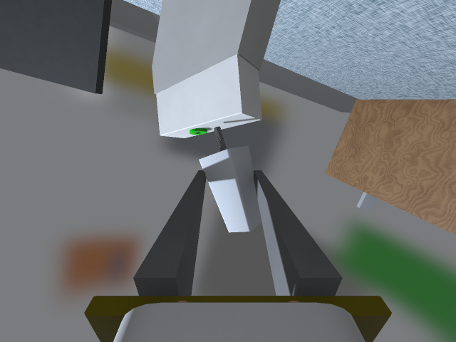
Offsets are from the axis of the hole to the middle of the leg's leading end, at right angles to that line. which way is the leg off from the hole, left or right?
right
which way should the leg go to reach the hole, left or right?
left
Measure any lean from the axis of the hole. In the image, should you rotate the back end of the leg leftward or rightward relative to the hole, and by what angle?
Leftward, 11°
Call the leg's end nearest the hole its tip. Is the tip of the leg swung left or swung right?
It's swung left.
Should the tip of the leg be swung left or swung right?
It should be swung right.
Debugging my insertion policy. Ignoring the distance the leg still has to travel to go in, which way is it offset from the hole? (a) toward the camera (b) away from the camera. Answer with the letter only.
a
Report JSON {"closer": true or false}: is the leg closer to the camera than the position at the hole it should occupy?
{"closer": true}
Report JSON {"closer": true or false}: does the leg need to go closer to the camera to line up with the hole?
{"closer": false}
